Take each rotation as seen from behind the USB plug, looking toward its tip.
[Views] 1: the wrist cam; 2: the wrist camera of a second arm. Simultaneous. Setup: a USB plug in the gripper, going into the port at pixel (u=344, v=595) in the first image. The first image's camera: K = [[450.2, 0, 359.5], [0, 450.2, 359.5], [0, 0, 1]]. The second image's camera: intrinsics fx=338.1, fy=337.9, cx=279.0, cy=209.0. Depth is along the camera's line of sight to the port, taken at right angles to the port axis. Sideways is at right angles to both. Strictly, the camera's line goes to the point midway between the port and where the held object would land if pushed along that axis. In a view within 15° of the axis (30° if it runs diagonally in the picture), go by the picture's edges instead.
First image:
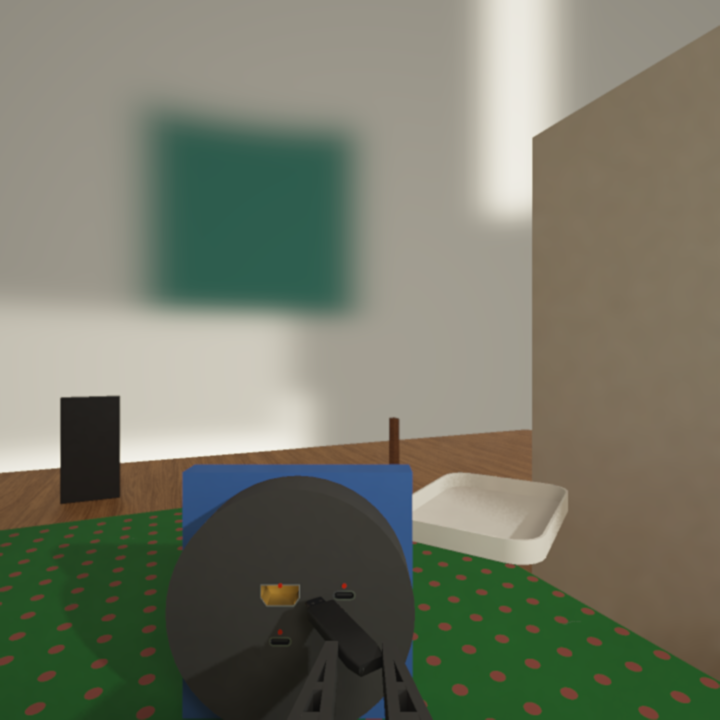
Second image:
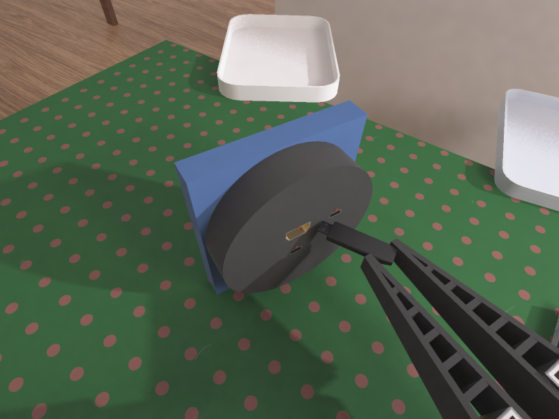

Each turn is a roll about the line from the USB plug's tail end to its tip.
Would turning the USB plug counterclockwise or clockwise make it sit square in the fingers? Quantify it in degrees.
Clockwise, 1°
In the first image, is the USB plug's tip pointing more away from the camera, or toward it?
Away
